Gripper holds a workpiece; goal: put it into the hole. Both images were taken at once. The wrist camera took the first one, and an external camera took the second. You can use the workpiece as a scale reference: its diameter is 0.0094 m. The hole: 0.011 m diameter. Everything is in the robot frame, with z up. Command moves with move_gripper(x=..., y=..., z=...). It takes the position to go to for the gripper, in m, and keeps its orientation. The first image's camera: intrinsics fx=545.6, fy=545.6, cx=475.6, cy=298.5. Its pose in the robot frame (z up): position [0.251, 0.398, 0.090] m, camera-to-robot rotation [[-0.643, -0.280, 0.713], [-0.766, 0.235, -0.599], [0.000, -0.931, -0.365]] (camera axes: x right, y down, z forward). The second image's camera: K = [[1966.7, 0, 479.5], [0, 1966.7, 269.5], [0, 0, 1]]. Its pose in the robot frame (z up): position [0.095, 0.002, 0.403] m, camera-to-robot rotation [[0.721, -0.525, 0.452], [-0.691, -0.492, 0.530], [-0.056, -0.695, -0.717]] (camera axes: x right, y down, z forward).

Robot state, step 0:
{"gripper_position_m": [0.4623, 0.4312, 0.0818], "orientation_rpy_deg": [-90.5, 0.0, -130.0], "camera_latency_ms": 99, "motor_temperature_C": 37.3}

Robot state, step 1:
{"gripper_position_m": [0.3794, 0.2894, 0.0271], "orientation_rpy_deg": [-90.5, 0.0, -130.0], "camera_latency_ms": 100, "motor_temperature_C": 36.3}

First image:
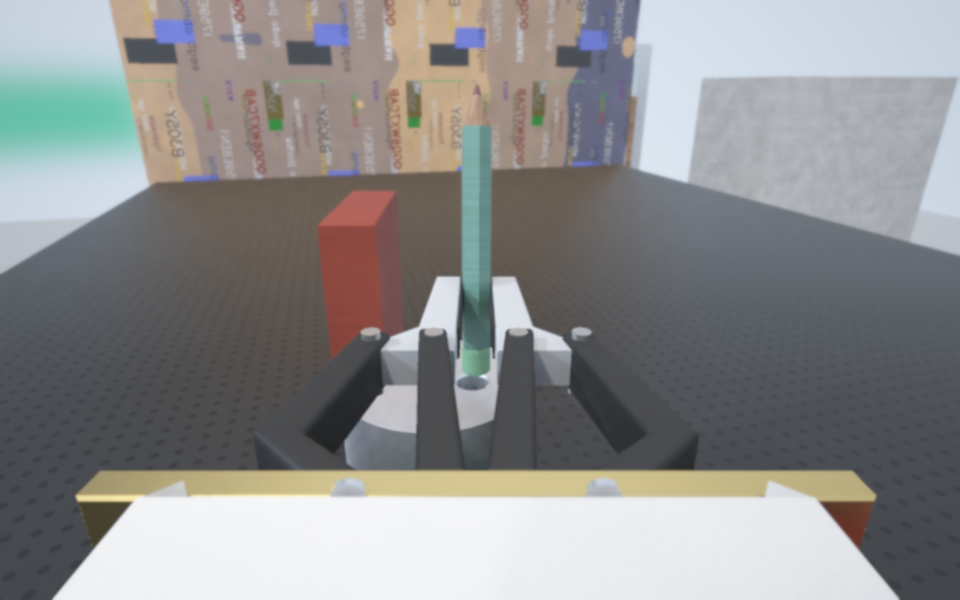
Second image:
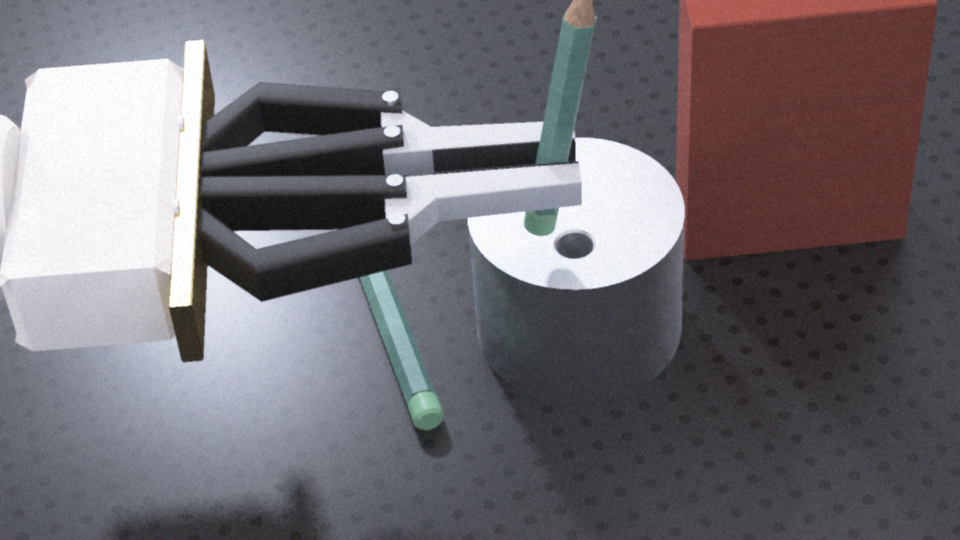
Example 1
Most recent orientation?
[-90.5, 0.0, -130.0]

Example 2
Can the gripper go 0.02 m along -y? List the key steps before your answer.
Now at [0.3794, 0.2894, 0.0271]
Move by [0.0000, -0.0200, 0.0000]
x: 0.3794 + 0.0000 = 0.3794
y: 0.2894 - 0.0200 = 0.2694
z: 0.0271 + 0.0000 = 0.0271
=> move_gripper(x=0.3794, y=0.2694, z=0.0271)

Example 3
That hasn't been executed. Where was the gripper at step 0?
[0.4623, 0.4312, 0.0818]

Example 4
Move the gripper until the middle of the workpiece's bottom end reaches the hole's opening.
move_gripper(x=0.3881, y=0.2837, z=0.0179)
